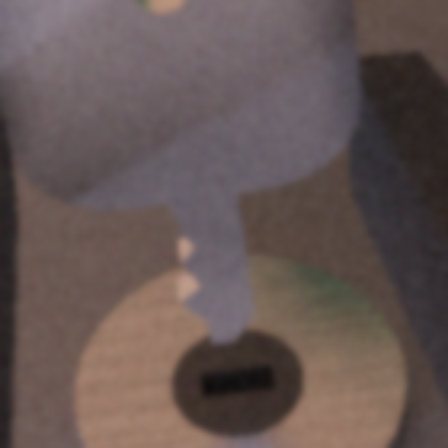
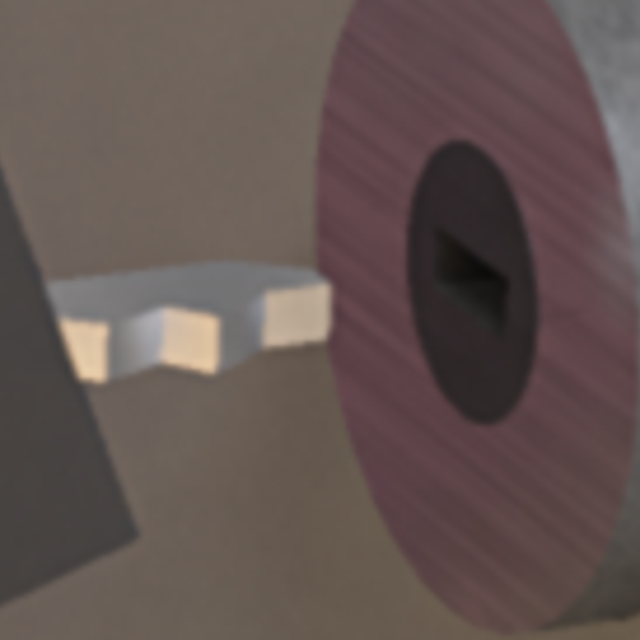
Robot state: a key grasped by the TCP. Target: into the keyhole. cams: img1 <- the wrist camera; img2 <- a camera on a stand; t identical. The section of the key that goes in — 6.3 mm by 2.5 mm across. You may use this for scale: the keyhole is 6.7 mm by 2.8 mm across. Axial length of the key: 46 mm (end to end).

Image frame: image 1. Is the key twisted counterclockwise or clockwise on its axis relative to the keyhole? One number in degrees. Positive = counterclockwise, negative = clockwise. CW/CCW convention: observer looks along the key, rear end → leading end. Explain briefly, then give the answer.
Across its leading end, its midline runs from [211, 333] to [232, 329]
Matched to the keyhole, that would run from [211, 332] to [232, 330]
So it's rolled about 1° counterclockwise
Answer: +1
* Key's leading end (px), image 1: [221, 331]
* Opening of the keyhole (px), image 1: [237, 381]
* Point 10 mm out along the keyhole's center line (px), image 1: [224, 311]
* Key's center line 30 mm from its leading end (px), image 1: [178, 84]
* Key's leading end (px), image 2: [319, 304]
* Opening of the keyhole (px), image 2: [472, 282]
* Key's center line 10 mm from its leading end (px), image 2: [104, 331]
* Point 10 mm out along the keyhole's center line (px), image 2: [261, 309]
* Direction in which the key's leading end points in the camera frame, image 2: [0.93, -0.14, 0.35]
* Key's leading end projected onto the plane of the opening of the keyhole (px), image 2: [478, 284]
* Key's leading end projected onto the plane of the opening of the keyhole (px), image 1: [231, 383]
